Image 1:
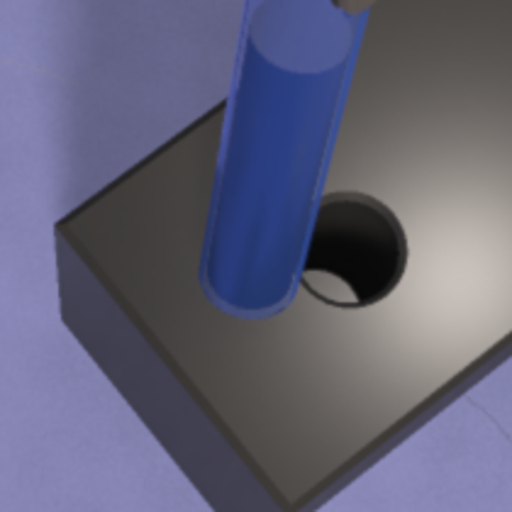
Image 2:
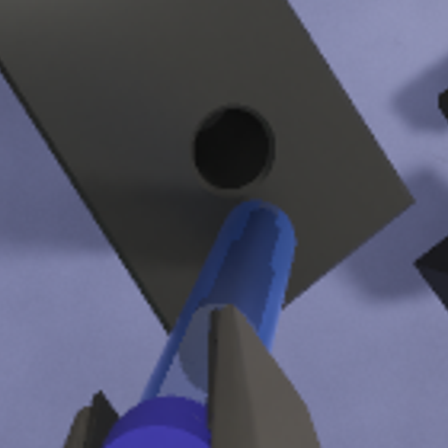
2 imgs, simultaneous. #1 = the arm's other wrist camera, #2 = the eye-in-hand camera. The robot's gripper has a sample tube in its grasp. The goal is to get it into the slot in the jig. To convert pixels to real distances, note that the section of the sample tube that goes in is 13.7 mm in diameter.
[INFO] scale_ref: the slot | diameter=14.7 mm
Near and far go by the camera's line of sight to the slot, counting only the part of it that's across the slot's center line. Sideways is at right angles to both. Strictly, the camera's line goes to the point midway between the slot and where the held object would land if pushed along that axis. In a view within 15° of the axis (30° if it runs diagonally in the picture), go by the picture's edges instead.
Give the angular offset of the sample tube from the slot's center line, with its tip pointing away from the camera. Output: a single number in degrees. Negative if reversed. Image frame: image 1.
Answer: -18.7
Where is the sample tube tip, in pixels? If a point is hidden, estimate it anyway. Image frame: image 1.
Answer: [248, 280]
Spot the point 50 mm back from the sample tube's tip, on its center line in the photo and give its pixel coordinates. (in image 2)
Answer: [220, 346]
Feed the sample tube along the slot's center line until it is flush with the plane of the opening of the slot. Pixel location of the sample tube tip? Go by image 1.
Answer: [246, 286]
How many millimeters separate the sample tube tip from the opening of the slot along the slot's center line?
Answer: 3.4 mm
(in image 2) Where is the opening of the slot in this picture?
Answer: [232, 150]
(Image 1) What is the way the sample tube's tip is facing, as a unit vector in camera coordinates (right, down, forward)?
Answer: [-0.17, 0.43, 0.88]
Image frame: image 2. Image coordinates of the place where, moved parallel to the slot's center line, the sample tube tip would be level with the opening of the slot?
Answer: [254, 231]
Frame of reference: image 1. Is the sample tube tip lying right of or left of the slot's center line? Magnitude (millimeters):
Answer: left, 11.1 mm
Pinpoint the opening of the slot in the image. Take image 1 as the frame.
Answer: [348, 249]
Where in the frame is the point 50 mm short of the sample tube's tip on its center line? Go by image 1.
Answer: [299, 38]
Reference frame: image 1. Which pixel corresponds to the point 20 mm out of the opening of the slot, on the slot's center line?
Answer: [368, 209]
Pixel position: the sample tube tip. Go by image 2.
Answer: [258, 238]
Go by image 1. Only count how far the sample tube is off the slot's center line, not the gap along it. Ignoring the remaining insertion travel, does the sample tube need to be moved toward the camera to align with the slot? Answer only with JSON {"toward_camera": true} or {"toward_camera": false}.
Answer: {"toward_camera": false}
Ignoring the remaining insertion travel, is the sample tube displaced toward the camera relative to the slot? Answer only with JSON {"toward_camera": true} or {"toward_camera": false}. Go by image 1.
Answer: {"toward_camera": true}
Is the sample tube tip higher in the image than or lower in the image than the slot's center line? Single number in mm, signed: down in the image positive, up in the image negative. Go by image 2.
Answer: 14.8
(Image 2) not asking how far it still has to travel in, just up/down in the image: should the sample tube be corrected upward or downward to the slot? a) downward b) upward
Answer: b
